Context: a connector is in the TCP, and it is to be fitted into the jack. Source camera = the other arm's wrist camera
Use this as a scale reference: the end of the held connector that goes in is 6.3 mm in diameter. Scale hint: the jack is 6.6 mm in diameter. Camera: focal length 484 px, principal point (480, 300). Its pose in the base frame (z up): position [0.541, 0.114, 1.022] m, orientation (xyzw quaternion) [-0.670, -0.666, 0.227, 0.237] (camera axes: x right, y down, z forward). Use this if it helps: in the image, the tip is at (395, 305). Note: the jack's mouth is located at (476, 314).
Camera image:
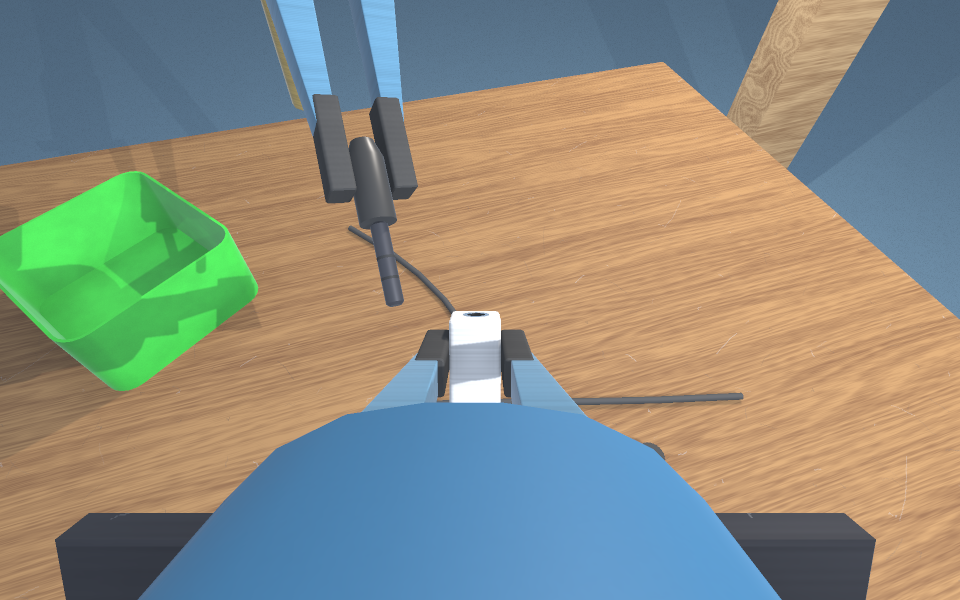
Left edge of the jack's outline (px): (467, 314)
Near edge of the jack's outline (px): (476, 316)
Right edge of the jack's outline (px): (485, 314)
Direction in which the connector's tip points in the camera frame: [0.22, 0.97, -0.12]
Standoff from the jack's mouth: 4.7 mm
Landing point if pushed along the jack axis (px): (396, 318)
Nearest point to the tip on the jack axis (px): (476, 301)
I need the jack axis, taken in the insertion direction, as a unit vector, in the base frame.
[0.69, 0.00, -0.73]
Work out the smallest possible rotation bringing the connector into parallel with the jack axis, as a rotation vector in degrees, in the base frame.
[-9, 15, -9]
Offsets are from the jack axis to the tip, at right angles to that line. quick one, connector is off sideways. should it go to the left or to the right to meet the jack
to the right
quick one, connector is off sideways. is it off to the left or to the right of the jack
to the left
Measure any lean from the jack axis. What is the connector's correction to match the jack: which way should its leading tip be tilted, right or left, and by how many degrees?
Left, 12 degrees
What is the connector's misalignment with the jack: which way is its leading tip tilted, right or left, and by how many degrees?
Right, 12 degrees
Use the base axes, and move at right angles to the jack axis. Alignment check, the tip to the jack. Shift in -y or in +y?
+y
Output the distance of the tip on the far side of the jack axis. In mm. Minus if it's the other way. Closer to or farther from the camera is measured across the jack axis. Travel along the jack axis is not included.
-5.6
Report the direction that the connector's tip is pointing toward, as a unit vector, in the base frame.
[0.83, 0.22, -0.51]
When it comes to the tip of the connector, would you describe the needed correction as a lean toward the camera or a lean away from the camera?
Away
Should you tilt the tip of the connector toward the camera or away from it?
away
